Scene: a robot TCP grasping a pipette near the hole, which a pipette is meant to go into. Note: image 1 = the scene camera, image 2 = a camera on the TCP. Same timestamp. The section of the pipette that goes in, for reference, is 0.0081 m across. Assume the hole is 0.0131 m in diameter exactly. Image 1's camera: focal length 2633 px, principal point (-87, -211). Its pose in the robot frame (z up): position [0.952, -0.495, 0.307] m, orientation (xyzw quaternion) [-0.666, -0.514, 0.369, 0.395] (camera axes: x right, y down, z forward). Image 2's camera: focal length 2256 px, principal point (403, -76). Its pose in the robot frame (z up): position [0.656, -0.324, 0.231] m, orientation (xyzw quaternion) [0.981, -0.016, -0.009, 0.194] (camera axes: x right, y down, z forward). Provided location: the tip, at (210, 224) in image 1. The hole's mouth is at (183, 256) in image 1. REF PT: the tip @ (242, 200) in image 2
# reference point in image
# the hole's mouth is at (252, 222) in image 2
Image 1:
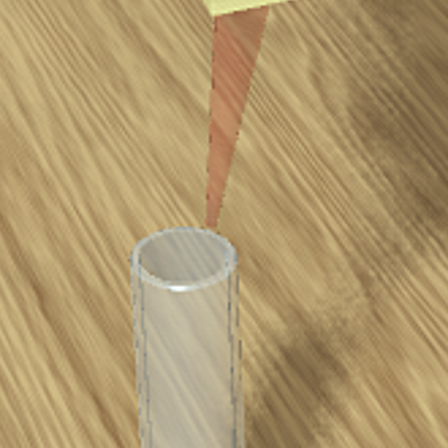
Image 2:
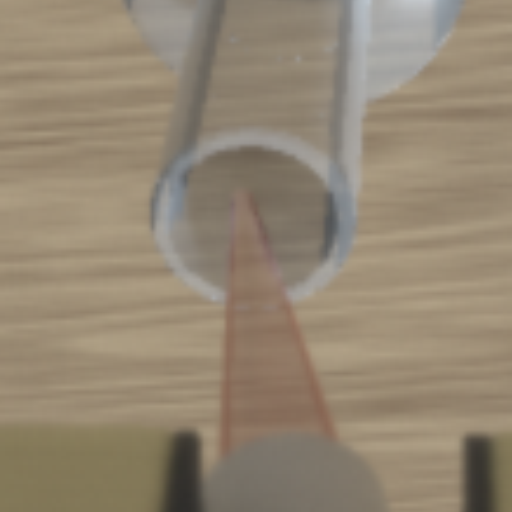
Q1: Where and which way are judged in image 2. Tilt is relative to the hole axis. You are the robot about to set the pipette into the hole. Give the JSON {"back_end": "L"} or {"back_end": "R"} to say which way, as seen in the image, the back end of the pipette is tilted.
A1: {"back_end": "R"}
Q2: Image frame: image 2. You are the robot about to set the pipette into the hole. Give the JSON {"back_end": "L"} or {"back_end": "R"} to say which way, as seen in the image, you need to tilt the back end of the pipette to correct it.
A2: {"back_end": "L"}
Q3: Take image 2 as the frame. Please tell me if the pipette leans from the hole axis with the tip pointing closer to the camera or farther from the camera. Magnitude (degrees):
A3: 8° farther
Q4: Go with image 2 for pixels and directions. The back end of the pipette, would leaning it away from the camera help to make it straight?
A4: Yes
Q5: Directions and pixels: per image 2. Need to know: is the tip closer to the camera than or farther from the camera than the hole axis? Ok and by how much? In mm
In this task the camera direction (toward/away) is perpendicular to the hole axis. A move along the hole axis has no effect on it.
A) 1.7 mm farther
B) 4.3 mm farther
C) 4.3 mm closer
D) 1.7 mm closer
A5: C
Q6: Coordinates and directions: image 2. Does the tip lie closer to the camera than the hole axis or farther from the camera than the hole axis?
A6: closer
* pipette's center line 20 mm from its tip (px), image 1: (225, 118)
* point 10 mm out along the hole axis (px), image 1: (180, 199)
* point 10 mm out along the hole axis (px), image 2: (242, 291)
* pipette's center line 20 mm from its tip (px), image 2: (259, 319)
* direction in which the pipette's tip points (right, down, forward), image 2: [-0.13, -0.27, 0.95]
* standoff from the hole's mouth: 4.5 mm
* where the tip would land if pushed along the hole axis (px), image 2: (247, 170)
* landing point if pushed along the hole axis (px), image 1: (212, 250)
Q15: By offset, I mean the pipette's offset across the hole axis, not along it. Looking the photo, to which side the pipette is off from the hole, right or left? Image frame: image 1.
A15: Right
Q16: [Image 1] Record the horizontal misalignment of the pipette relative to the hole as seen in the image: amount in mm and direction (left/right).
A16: 4.3 mm right
